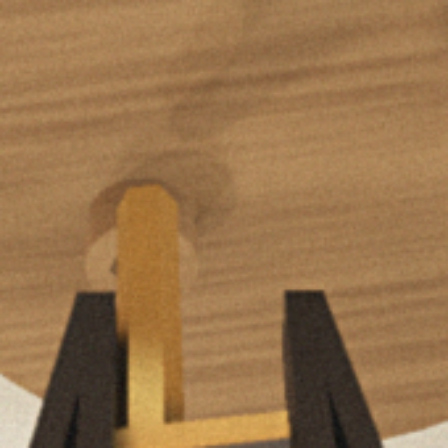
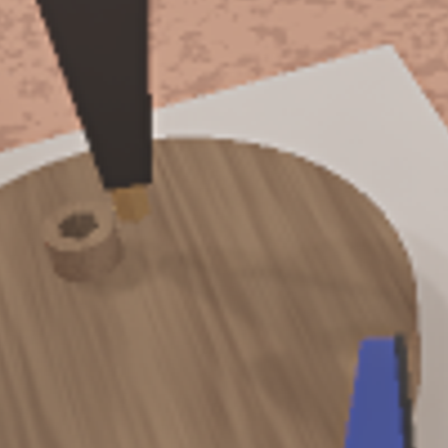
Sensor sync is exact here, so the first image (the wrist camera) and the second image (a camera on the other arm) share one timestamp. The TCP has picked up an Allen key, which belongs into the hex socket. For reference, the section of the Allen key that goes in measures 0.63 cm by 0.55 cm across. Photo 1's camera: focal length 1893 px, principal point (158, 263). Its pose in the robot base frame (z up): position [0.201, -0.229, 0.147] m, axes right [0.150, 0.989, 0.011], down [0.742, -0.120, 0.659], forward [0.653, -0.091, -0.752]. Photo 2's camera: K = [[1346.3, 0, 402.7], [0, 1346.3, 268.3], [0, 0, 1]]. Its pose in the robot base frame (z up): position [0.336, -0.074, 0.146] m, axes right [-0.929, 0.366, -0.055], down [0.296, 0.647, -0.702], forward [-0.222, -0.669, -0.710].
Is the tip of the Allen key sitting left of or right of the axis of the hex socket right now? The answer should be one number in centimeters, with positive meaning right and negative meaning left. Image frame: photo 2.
+0.93
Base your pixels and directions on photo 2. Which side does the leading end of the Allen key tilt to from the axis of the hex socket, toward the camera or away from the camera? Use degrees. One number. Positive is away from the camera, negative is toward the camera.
0
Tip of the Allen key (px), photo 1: (147, 204)
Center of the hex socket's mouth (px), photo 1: (142, 266)
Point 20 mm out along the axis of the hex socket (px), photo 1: (143, 399)
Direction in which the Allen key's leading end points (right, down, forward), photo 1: [-0.01, -0.66, 0.75]
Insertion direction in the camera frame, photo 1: [-0.01, -0.66, 0.75]
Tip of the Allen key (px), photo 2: (133, 212)
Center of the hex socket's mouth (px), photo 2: (78, 225)
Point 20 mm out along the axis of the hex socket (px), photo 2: (49, 132)
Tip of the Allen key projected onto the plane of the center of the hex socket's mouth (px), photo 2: (134, 216)
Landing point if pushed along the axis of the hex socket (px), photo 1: (146, 198)
